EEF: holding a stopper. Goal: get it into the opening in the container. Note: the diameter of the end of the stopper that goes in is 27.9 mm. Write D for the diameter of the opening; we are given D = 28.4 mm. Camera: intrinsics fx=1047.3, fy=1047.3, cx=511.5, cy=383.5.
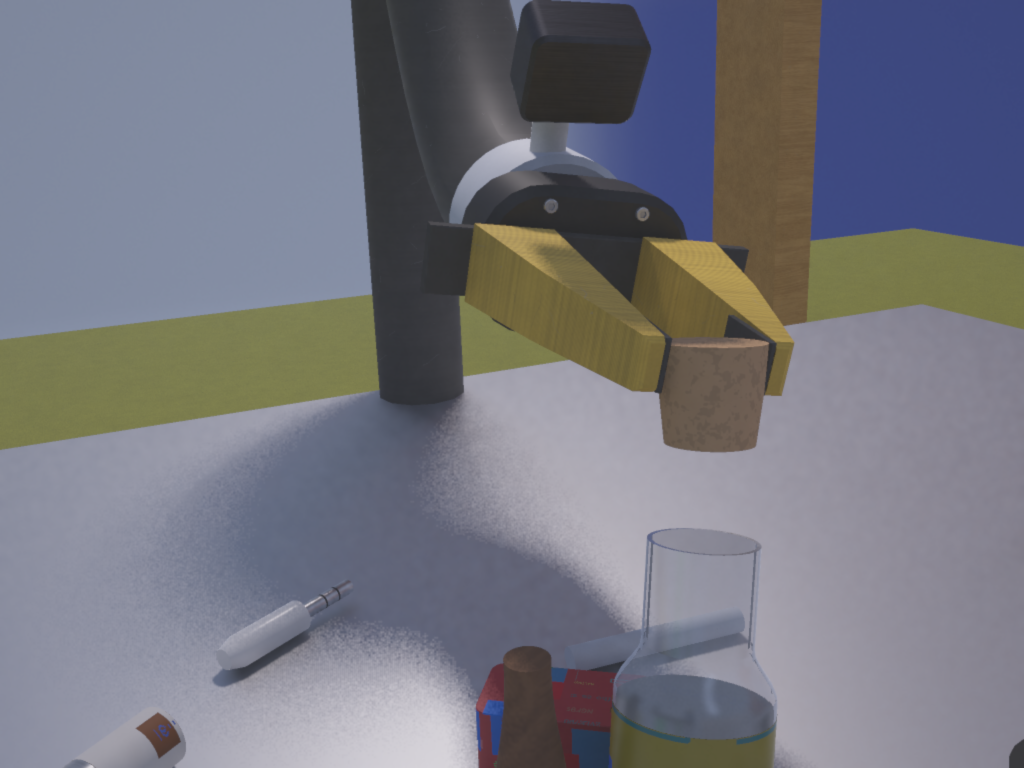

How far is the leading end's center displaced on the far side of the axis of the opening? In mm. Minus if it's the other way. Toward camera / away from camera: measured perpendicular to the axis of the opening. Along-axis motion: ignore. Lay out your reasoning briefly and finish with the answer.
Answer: Leading end at (709, 443), opening at (703, 541)
Gap along the axis ≈ 27.0 mm
Pushed straight in, it lands at (703, 541)
Its miss has a component of 0.0 px toward the camera
Scale that way ≈ 0.84 px/mm
Offset = 0.0 / 0.84 = 0.0 mm
=> 0.0

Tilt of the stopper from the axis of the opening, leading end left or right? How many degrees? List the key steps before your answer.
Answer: Leading end at (709, 443)
20 mm back along its center line: (711, 369)
If it were straight, that would be at (714, 369)
The difference has a component of 2.6 px left
At about 3.79 px/mm, that's 2.6 / 3.79 = 0.7 mm
Its rear end leans asin(0.7 / 20) = 2° that way, so its leading end points right
=> 2° right

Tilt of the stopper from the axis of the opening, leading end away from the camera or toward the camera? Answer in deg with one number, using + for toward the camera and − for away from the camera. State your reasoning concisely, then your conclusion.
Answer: If it were straight, the stopper would be seen about 82° from end-on
It's seen about 79° from end-on
Its rear end leans 82 - 79 = 3° toward the camera, so its leading end points away from the camera
=> -3

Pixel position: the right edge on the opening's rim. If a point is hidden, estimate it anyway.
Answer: (756, 545)

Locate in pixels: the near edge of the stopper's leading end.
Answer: (709, 452)

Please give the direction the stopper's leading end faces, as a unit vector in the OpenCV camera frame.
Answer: [0.00, 0.99, 0.14]
